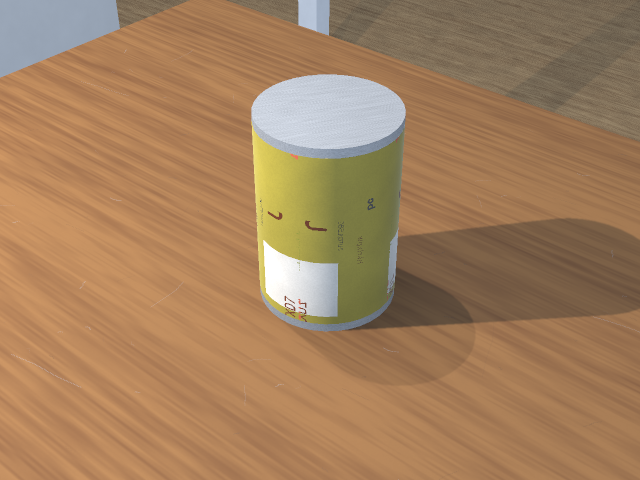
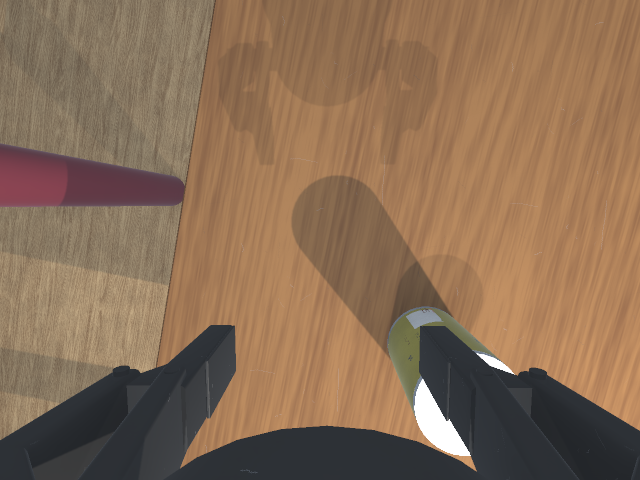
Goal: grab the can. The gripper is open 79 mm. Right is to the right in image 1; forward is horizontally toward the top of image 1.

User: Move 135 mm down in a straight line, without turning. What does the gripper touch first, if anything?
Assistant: Nothing
